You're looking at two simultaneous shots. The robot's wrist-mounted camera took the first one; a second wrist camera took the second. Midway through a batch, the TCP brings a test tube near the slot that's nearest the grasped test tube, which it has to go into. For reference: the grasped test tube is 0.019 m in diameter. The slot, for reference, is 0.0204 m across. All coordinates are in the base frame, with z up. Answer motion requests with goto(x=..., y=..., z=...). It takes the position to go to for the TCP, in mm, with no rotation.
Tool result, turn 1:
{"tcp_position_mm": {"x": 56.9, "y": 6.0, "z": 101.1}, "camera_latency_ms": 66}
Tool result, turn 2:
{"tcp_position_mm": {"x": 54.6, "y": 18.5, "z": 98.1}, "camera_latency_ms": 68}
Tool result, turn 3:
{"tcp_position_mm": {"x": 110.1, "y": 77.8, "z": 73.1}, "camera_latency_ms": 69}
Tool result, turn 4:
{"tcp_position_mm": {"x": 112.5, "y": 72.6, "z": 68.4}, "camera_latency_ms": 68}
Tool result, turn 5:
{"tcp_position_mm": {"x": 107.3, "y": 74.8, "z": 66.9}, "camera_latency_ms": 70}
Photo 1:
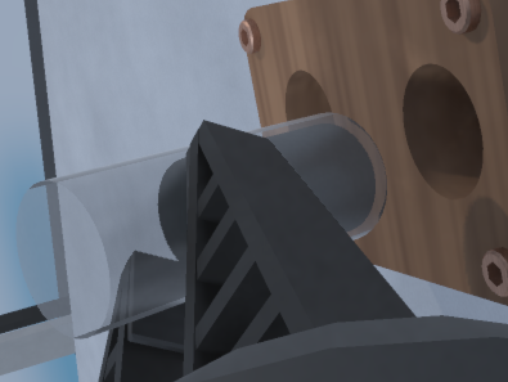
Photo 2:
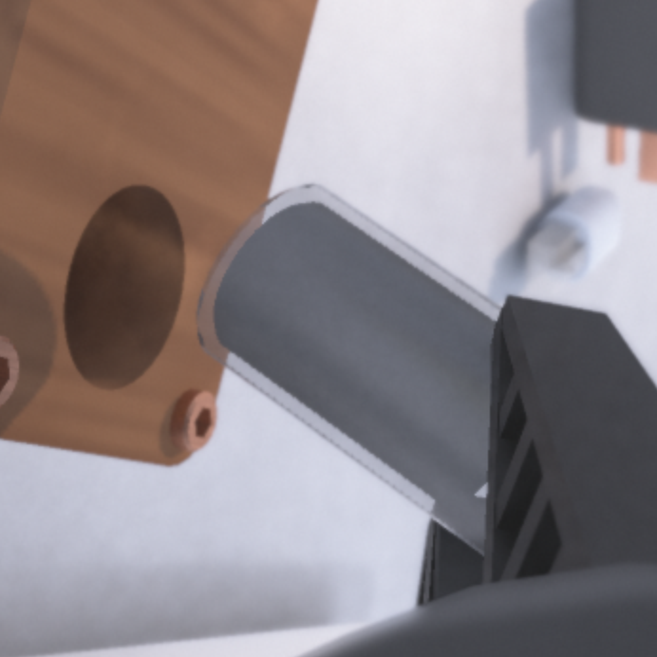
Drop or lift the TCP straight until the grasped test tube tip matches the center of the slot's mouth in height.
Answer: goto(x=107.3, y=74.8, z=51.8)
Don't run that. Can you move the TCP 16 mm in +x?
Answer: goto(x=123.3, y=74.8, z=66.9)
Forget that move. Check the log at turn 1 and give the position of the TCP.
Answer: {"x": 56.9, "y": 6.0, "z": 101.1}
